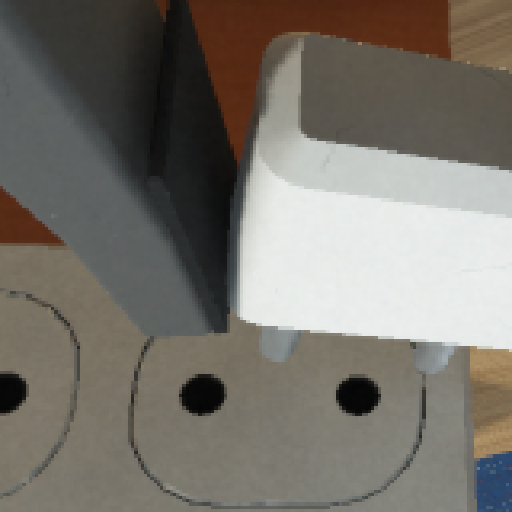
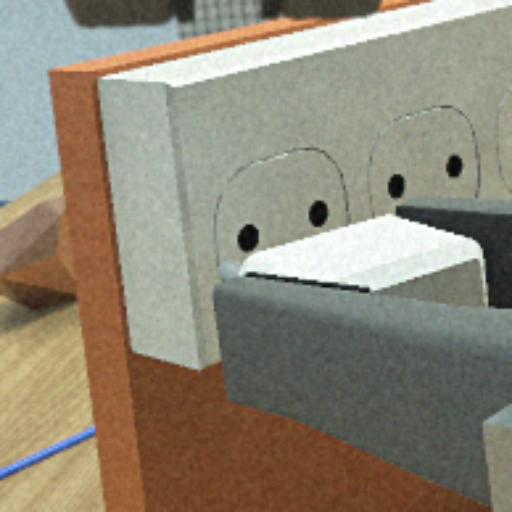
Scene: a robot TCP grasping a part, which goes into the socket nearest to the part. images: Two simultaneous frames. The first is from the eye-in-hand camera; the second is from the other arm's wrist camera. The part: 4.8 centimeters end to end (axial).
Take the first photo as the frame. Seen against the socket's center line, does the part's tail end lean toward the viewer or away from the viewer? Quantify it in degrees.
0 degrees
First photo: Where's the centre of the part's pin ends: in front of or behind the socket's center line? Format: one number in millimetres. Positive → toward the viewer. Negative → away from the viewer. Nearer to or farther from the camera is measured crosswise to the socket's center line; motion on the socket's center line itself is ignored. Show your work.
The first photo: leading end at [354, 354], socket at [281, 394]
The second photo: leading end at [269, 257], socket at [284, 225]
Let g be the gap along the axis, d the offset away from the first photo's camera, and s the offset to the right in the first photo
s ≈ 9.1 mm
In the first photo it looks 3.8 mm out along the axis: 0.4 g + 0.91 d - 0.08 s = 3.8
In the second photo it looks -1.9 mm out along the axis: 0.68 g + 0.32 d - 0.67 s = -1.9
Solving: g = 4.8 mm, d = 2.9 mm
So: -2.9
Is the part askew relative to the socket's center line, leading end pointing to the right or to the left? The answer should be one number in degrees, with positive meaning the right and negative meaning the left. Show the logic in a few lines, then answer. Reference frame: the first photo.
Leading end at [354, 354]
30 mm back along its center line: [418, 223]
If it were straight, that would be at [358, 222]
The difference has a component of 60.8 px to the right
At about 10.04 px/mm, that's 60.8 / 10.04 = 6.1 mm
Its tail end leans asin(6.1 / 30) = 12° that way, so its leading end points to the left
So: -12
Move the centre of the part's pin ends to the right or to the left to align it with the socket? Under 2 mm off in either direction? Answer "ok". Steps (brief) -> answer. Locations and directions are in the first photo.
Leading end at [354, 354], socket at [281, 394]
Gap along the axis ≈ 4.9 mm
Pushed straight in, it lands at [353, 371]
Its miss has a component of 72.9 px to the right
Scale that way ≈ 8.03 px/mm
Offset = 72.9 / 8.03 = 9.1 mm
So: left
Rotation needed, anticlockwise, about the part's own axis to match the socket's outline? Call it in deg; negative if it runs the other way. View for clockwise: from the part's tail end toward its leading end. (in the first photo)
-1
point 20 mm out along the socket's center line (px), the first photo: [272, 321]
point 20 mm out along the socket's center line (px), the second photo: [354, 236]
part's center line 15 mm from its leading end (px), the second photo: [310, 272]
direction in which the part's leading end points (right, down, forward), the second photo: [-0.54, -0.03, 0.84]
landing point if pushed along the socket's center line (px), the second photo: [252, 254]
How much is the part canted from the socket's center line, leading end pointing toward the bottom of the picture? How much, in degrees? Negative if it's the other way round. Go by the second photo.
-5
